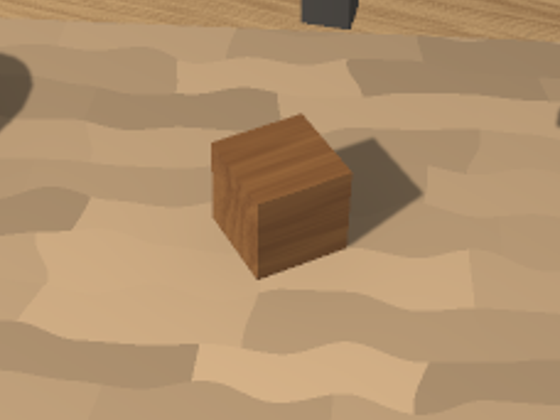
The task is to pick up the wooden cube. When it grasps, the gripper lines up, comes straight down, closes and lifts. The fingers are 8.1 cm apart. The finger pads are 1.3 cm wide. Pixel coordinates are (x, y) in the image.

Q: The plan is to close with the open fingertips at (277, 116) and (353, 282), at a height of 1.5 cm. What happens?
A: It's held firmly, and lifts cleanly.
